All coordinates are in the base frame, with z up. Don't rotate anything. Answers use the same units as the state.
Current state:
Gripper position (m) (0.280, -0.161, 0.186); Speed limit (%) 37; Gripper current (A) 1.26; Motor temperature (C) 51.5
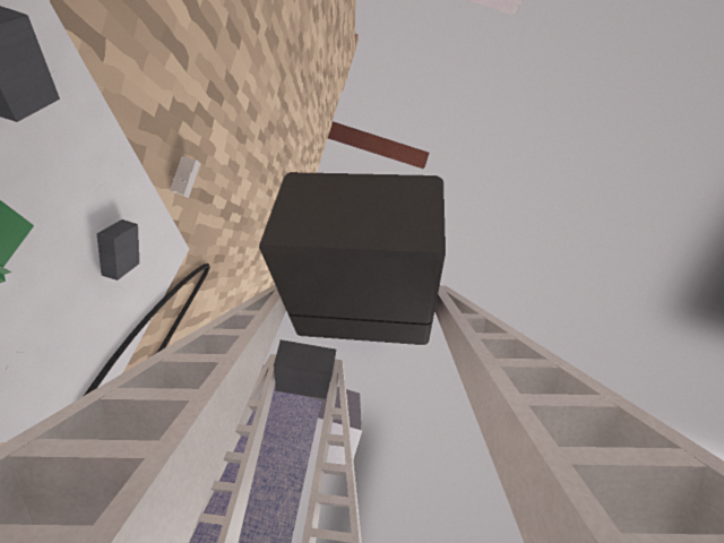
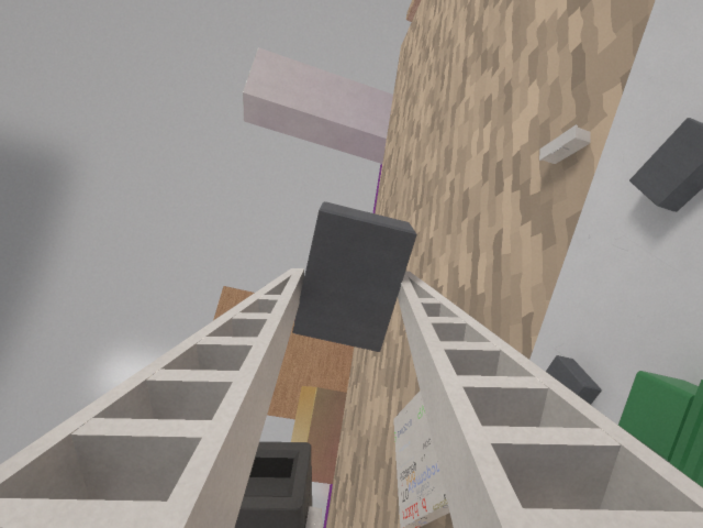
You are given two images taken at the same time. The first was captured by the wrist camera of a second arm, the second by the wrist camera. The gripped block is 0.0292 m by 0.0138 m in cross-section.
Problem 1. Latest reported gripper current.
1.26 A
